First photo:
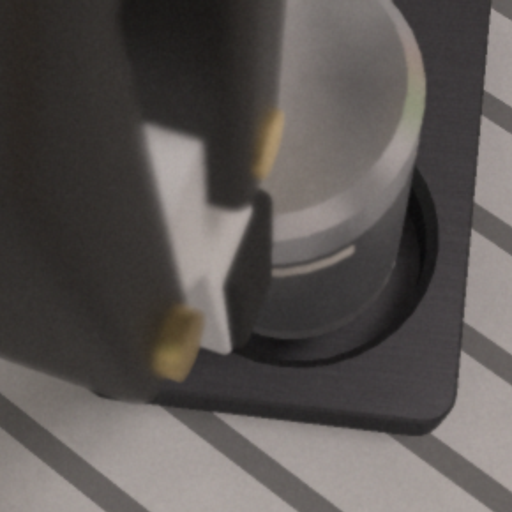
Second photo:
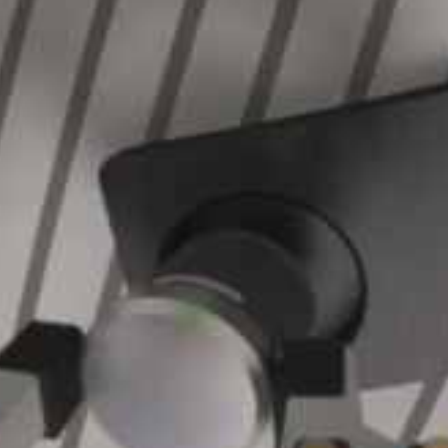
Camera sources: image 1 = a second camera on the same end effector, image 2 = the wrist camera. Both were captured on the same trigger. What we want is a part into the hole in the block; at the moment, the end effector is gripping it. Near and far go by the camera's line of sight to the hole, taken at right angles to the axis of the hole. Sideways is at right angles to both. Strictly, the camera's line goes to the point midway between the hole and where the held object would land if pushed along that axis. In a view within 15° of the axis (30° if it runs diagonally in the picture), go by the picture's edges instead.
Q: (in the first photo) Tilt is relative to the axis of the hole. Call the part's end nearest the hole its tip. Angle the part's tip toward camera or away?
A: toward
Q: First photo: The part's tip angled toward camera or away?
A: away
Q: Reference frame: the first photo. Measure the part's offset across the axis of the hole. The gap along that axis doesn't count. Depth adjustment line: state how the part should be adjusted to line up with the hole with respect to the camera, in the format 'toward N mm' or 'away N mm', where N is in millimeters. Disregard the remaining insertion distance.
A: away 3.3 mm
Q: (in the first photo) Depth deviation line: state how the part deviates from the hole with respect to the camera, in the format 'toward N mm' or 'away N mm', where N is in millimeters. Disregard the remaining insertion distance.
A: toward 3.3 mm
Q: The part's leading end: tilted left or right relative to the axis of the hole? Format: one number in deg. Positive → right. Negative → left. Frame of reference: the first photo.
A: 3
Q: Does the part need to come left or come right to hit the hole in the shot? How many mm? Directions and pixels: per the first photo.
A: Right, 0.8 mm
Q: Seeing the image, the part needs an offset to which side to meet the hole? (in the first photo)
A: The right
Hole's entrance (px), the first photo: [299, 233]
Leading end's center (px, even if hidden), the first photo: [294, 241]
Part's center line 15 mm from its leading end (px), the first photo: [287, 202]
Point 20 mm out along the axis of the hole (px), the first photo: [298, 171]
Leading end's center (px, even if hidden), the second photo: [240, 301]
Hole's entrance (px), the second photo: [259, 293]
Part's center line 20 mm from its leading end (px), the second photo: [211, 337]
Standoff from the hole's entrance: 4.1 mm
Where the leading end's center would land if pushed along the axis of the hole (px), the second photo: [243, 293]
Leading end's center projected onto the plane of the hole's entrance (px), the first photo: [294, 252]
